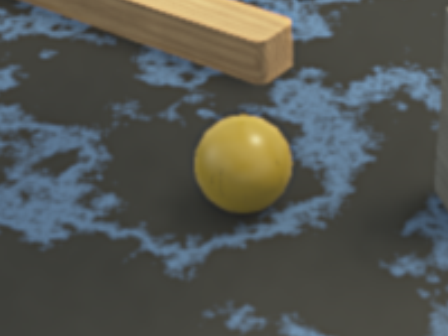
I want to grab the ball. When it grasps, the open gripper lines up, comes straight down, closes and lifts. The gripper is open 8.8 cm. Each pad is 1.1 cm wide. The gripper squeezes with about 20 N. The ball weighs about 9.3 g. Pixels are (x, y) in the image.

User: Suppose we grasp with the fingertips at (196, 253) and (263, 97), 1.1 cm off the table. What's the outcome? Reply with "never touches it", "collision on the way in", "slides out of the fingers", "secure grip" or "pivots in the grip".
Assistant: secure grip
